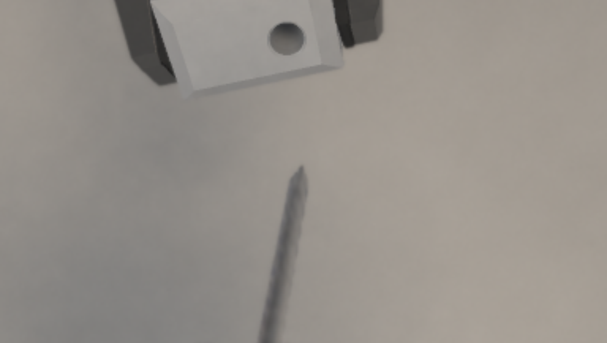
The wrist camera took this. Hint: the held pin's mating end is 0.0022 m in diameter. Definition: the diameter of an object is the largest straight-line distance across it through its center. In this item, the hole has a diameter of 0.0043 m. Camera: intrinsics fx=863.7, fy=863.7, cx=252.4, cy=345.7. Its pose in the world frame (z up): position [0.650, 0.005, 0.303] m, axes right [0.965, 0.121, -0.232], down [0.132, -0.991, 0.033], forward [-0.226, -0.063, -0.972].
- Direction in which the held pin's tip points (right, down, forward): [0.14, -0.70, 0.70]
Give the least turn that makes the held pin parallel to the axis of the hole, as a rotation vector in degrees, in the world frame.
[1, 4, 4]
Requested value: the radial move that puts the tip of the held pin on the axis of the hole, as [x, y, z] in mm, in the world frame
[-1.9, 1.6, 2.1]
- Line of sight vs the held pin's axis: 34°
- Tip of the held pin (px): (302, 166)
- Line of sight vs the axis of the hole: 26°
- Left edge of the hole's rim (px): (269, 40)
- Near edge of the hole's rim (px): (287, 23)
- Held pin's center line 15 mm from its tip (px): (286, 253)
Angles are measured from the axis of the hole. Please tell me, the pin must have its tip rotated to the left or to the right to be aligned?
To the left.
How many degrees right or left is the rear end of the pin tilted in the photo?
6° left.
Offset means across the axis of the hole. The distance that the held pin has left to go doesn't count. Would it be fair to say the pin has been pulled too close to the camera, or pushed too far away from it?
pushed
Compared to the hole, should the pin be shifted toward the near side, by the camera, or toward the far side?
Toward the near side, 2.5 mm.
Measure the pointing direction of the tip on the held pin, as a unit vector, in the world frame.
[-0.11, 0.67, -0.73]
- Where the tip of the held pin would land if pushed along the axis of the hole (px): (303, 59)
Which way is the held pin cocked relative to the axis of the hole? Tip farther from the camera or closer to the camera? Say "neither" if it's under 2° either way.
neither
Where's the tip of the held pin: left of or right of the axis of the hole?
Right
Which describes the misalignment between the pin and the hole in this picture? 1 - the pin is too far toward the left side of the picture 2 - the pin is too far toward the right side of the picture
2
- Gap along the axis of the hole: 23.6 mm
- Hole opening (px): (286, 40)
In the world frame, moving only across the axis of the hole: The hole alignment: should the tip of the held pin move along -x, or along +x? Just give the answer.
-x
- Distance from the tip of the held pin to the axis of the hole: 3.3 mm
